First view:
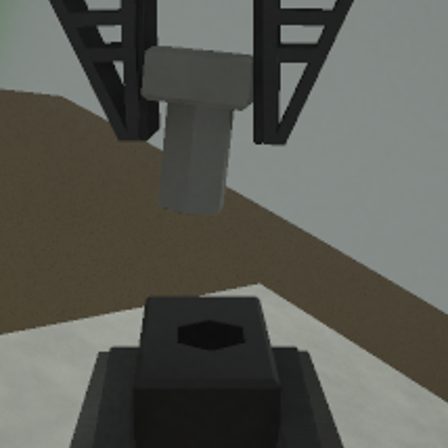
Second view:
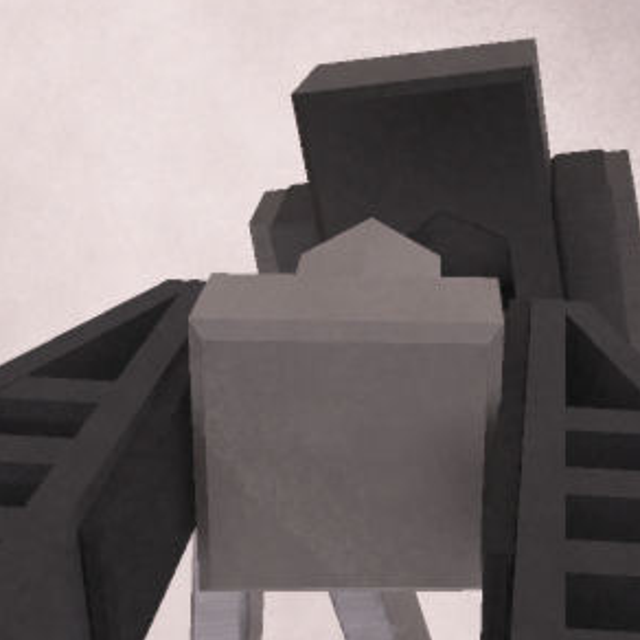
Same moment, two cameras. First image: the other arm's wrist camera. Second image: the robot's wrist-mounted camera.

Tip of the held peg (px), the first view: (190, 206)
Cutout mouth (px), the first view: (210, 334)
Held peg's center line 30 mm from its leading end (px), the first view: (206, 56)
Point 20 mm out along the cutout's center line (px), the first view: (211, 237)
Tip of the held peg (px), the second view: (371, 291)
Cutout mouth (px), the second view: (451, 278)
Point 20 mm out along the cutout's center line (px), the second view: (433, 360)
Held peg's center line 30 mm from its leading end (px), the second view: (347, 460)
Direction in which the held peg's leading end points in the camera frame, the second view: [-0.07, -0.29, 0.95]
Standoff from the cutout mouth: 23.6 mm
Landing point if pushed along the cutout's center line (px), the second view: (403, 204)
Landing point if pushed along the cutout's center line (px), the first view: (190, 316)
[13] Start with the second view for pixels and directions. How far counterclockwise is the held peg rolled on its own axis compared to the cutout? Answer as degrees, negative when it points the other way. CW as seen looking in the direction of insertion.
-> -9.9
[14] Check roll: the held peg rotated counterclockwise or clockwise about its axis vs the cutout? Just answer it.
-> Clockwise
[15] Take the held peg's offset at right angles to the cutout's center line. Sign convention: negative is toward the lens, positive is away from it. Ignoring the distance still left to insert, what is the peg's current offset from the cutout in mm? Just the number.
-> -6.7
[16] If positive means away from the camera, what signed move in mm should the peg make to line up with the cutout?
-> +6.7 mm
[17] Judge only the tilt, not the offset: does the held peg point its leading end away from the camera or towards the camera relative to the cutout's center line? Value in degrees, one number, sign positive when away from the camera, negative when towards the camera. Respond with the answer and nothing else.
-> +3.2
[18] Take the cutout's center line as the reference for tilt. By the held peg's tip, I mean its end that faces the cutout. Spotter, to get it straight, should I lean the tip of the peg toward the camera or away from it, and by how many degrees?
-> Toward the camera, 3.2°
